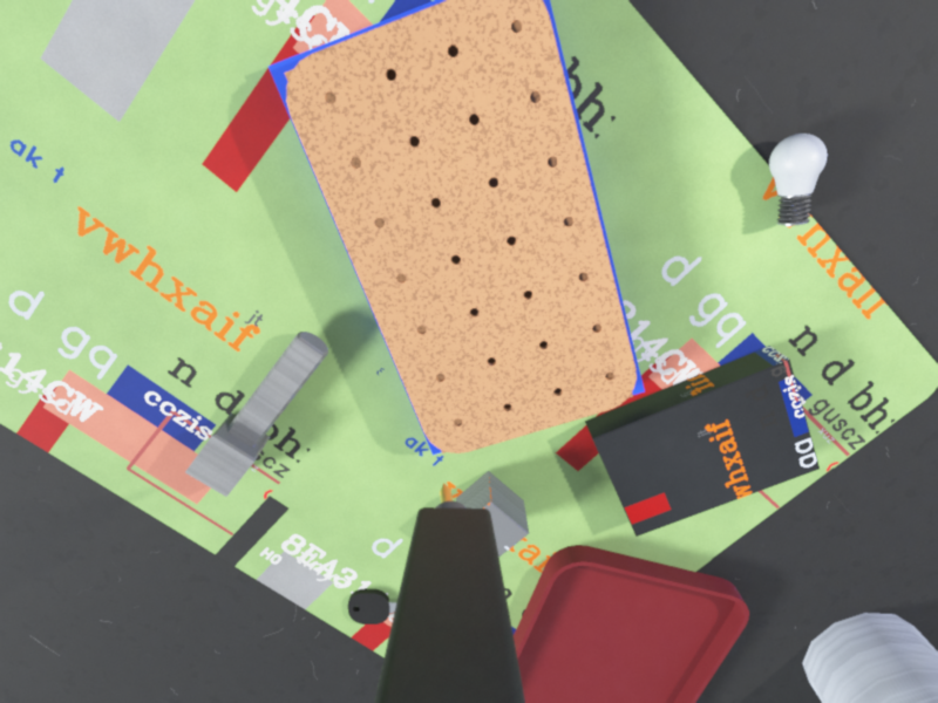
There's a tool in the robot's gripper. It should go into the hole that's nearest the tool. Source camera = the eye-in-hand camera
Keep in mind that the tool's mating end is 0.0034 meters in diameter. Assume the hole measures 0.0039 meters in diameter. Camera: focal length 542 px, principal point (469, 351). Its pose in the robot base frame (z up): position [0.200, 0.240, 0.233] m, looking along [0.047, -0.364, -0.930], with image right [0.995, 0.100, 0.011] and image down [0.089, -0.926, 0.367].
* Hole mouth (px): (440, 377)
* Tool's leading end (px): (444, 483)
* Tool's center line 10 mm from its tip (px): (447, 501)
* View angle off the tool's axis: 29.5°
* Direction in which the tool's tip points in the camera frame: [-0.13, -0.26, 0.96]
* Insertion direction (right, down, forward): [-0.01, -0.37, 0.93]
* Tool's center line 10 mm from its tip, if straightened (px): (442, 505)
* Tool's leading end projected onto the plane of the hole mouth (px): (449, 378)

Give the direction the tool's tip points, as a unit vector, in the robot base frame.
[-0.10, -0.12, -0.99]

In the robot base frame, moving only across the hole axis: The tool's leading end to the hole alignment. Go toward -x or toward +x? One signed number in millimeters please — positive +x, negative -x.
-4

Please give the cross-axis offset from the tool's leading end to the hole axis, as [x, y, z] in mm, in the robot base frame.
[-3.9, -0.2, 0.0]

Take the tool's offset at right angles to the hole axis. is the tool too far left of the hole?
no

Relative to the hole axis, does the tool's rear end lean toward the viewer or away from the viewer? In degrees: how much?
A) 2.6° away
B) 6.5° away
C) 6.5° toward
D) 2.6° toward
C
